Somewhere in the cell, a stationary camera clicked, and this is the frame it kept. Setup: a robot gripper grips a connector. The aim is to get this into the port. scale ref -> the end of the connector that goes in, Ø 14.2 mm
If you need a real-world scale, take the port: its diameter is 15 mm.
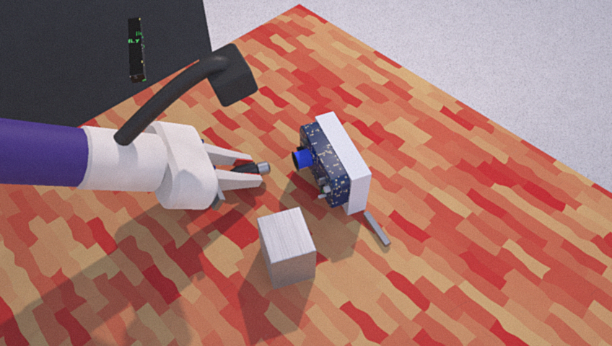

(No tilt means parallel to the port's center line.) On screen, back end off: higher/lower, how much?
Higher, 4°

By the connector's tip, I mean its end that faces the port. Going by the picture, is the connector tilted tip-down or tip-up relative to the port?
tip-down

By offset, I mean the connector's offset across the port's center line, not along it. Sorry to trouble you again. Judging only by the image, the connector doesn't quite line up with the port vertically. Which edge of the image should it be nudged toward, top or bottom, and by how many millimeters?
Bottom, 2.4 mm

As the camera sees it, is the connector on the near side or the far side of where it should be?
the far side
